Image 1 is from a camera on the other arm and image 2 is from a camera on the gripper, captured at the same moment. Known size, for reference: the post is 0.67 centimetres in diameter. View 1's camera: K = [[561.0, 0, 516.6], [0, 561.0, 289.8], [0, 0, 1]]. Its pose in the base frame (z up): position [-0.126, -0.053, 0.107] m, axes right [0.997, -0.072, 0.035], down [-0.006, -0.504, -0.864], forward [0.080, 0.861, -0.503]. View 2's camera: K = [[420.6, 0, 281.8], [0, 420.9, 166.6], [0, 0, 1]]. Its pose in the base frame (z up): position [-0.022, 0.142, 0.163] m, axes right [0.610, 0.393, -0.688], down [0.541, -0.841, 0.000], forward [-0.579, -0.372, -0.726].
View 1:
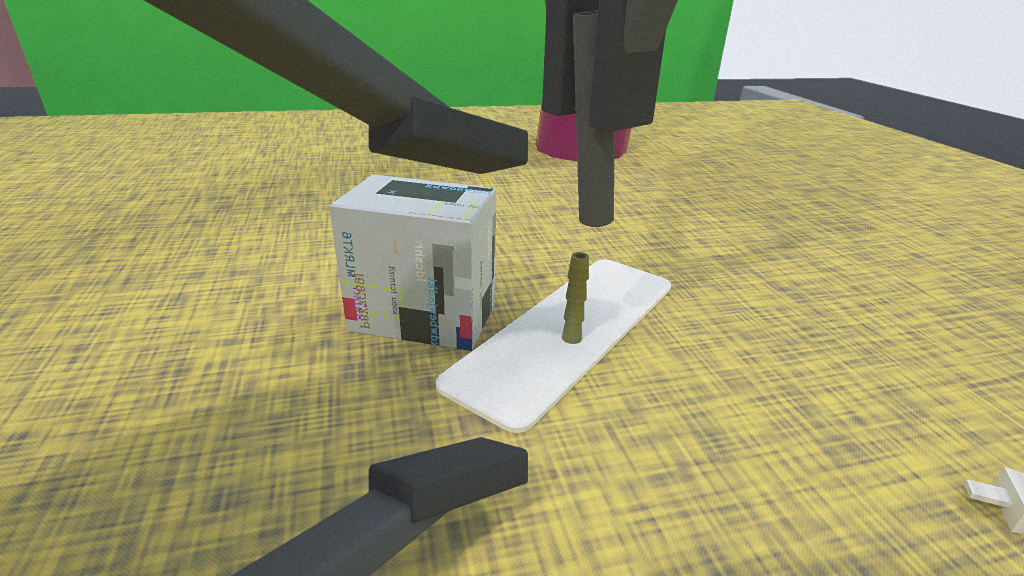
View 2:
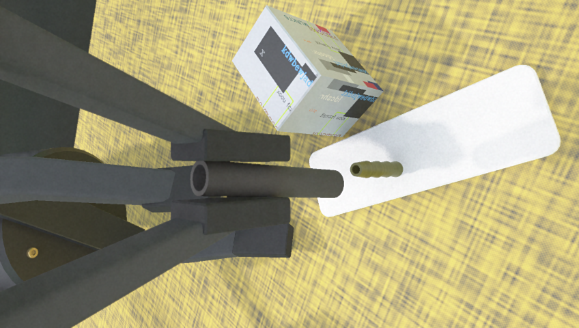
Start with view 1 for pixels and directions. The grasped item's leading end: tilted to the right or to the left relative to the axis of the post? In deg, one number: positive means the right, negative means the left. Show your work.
Leading end at [596, 220]
50 mm back along its center line: [594, 23]
If it were straight, that would be at [619, 22]
The difference has a component of 24.8 px to the left
At about 4.31 px/mm, that's 24.8 / 4.31 = 5.8 mm
Its tail end leans asin(5.8 / 50) = 7° that way, so its leading end points to the right
So: 7
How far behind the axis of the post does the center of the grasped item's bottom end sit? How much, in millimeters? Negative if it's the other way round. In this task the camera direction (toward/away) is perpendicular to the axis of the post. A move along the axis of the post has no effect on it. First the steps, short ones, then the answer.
View 1: leading end at [596, 220], post at [580, 255]
View 2: leading end at [334, 184], post at [355, 169]
Let g be the gap along the axis, d the offset away from view 1's camera, and s the offset to the right in view 1
s ≈ 3.5 mm
In view 1 it looks 10.4 mm out along the axis: 0.9 g + 0.44 d - 0.01 s = 10.4
In view 2 it looks 7.4 mm out along the axis: 0.55 g - 0.6 d - 0.58 s = 7.4
Solving: g = 13.3 mm, d = -3.5 mm
So: -3.5
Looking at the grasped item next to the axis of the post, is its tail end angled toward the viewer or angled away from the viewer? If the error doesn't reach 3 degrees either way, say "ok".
ok
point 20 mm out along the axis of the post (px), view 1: [586, 191]
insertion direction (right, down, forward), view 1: [-0.03, 0.86, 0.50]
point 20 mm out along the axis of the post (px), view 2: [322, 169]
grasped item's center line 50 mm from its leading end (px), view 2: [206, 178]
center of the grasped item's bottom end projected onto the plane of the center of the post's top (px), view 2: [355, 183]
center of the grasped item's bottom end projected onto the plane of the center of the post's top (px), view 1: [591, 262]
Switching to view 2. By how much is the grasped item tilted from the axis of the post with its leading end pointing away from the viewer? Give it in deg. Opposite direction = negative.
-6
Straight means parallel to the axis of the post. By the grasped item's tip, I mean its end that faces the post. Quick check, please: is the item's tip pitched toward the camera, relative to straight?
Yes
